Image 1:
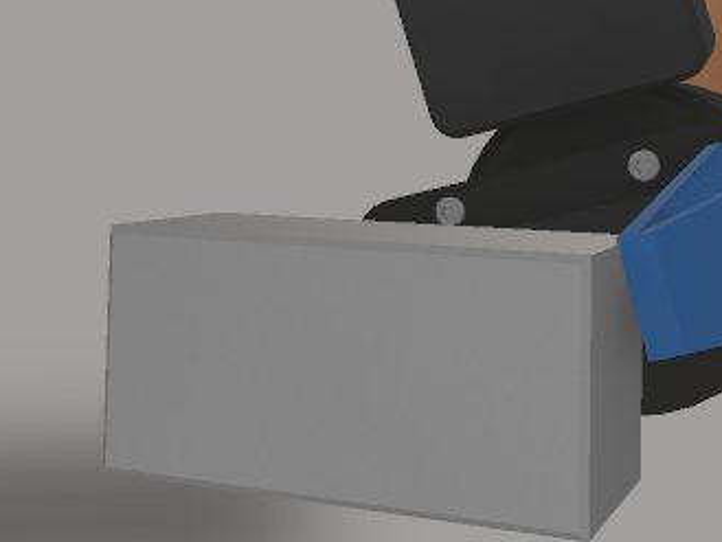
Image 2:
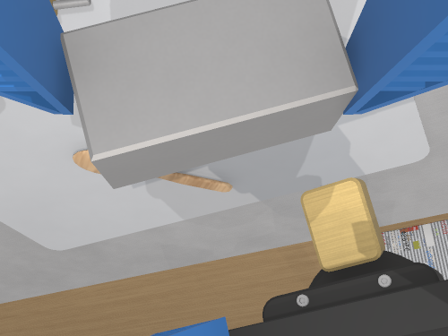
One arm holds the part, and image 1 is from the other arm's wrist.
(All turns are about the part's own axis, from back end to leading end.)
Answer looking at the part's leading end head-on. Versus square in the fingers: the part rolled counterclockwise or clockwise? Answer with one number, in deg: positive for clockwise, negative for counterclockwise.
15

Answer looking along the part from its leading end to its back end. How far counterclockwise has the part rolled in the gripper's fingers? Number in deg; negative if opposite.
-15

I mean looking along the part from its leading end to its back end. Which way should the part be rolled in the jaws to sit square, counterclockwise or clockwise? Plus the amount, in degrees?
15 degrees counterclockwise
